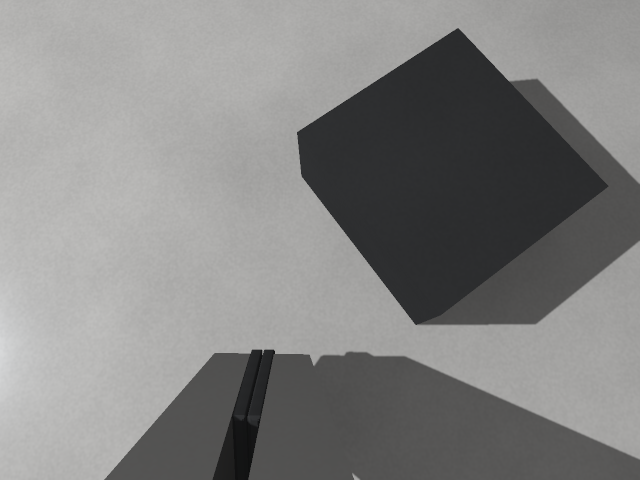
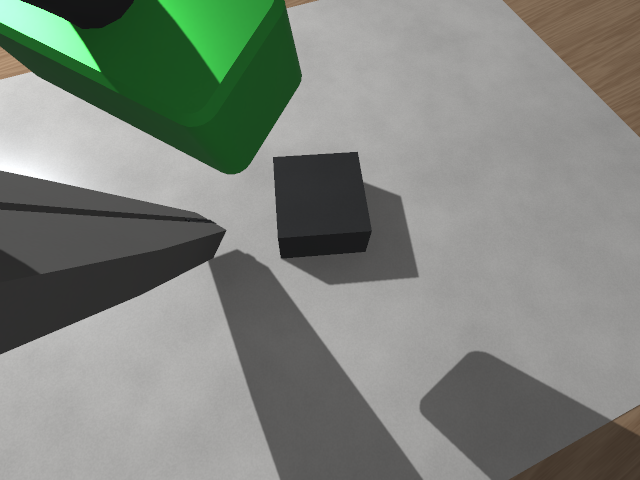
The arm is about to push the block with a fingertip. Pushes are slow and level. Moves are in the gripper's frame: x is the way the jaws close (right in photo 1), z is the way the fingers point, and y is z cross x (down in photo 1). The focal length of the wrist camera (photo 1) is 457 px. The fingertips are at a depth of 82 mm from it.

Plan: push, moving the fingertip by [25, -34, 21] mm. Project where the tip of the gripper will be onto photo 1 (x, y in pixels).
[395, 177]

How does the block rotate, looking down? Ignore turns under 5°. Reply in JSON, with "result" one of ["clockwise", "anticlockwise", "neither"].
{"result": "clockwise"}
